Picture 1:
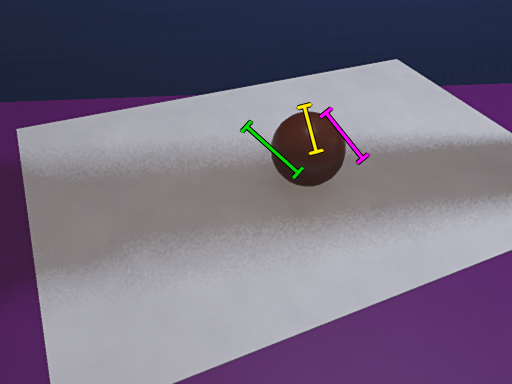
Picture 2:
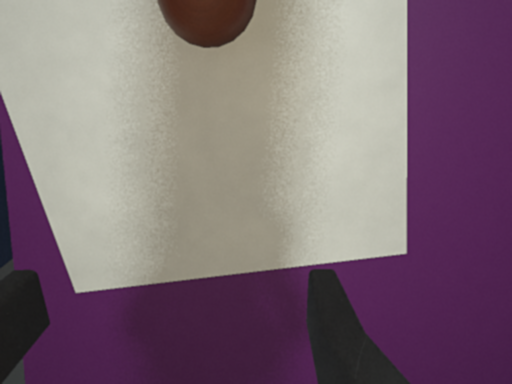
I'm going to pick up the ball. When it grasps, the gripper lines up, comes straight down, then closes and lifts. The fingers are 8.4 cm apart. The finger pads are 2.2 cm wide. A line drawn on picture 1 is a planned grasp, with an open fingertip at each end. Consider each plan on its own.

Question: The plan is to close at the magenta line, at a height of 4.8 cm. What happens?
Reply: It slips out as the fingers close.

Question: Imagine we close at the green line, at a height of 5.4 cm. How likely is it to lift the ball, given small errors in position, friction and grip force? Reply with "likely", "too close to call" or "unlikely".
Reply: unlikely
